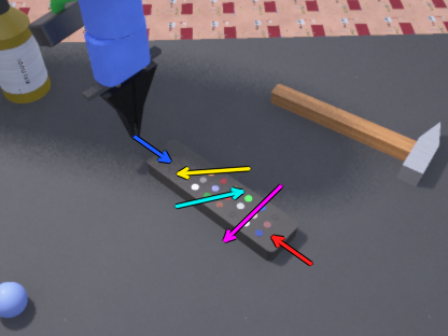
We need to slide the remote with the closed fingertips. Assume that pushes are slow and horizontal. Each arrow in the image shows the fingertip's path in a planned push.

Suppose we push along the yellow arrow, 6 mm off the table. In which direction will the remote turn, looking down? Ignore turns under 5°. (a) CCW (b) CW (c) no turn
a
